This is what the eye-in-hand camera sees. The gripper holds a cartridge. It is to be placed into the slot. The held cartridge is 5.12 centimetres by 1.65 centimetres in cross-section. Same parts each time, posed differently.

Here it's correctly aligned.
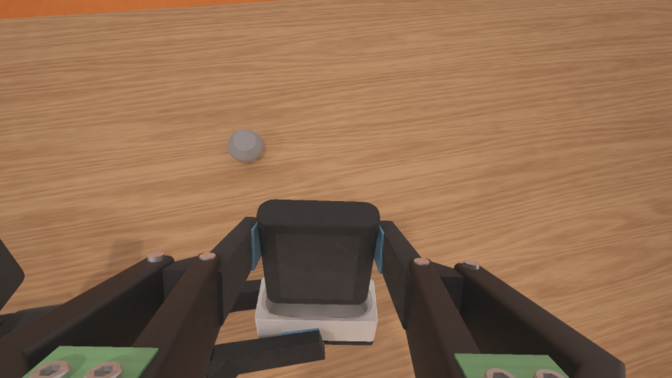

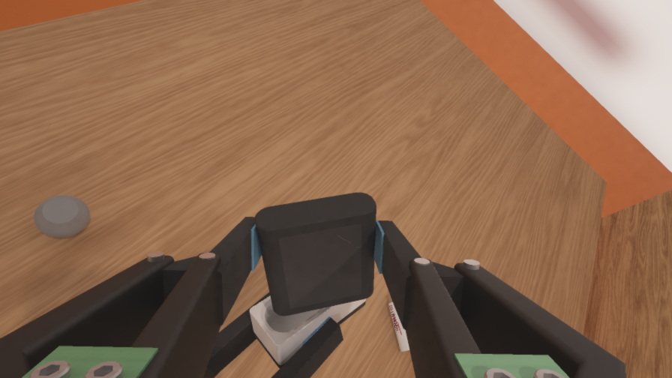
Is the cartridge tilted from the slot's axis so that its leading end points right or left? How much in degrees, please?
right, 3 degrees
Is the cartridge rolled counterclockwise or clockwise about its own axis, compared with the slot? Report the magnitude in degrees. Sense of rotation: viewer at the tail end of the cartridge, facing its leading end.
clockwise, 28 degrees
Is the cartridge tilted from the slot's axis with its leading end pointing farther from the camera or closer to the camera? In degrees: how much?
closer, 4 degrees
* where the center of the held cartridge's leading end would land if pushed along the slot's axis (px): (323, 304)

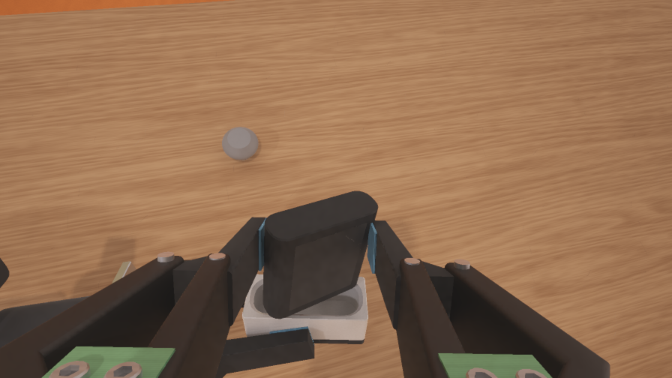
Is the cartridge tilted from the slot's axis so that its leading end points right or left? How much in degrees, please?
left, 6 degrees
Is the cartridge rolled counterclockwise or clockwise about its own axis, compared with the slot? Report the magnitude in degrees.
counterclockwise, 31 degrees
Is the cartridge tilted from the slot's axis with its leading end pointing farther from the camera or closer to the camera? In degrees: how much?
0 degrees
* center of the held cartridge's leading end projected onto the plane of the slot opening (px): (312, 293)

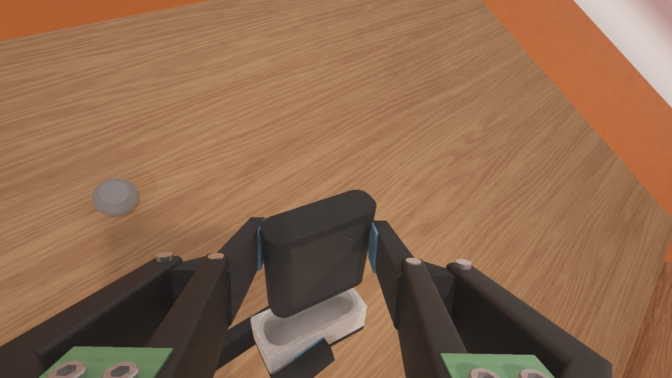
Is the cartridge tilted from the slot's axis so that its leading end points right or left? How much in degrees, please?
left, 1 degree
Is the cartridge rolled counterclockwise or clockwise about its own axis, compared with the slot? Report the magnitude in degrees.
clockwise, 1 degree
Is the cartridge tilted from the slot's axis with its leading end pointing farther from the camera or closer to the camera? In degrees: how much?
farther, 2 degrees
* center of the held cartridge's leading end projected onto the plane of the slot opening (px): (316, 315)
